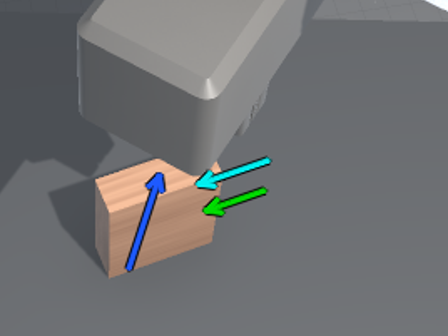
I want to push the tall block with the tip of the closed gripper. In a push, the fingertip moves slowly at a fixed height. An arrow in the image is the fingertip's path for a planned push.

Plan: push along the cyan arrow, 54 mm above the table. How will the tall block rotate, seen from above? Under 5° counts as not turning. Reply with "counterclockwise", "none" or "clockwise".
none
